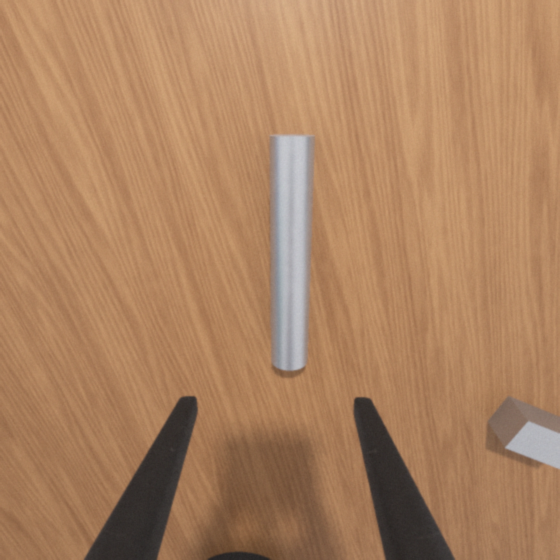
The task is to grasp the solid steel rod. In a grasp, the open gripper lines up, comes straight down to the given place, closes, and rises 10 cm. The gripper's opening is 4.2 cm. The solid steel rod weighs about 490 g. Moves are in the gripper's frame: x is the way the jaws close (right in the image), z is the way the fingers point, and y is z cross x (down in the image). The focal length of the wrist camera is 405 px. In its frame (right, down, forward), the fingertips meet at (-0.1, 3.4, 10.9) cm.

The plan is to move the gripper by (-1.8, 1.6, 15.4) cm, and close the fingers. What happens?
A finger hits the solid steel rod on the way in.

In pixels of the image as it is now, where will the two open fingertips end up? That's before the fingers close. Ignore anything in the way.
(218, 263) and (284, 263)

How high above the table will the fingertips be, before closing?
-0.4 cm

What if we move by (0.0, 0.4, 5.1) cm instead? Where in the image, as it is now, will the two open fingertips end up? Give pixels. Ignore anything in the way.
(224, 324) and (332, 325)

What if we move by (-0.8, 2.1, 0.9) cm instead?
(183, 440) and (319, 441)

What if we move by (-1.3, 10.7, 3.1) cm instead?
(202, 553) and (297, 553)

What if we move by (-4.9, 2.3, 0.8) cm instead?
(51, 445) and (187, 446)

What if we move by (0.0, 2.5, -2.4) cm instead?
(185, 556) and (362, 558)

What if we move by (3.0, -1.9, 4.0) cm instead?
(303, 283) and (426, 284)
